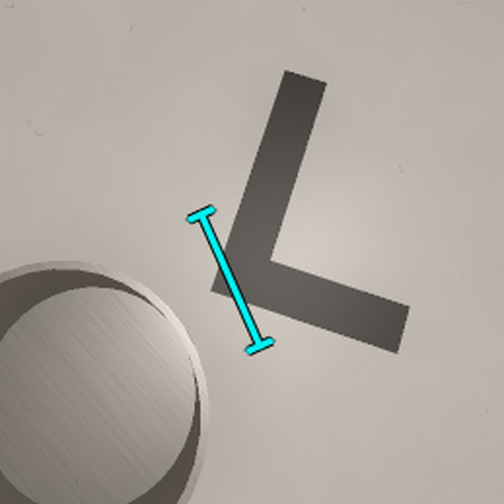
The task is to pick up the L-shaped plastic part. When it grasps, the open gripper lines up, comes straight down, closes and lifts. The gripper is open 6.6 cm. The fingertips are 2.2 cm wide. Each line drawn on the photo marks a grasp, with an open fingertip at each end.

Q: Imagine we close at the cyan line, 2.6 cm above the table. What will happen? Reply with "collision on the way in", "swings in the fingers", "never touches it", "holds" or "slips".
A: never touches it
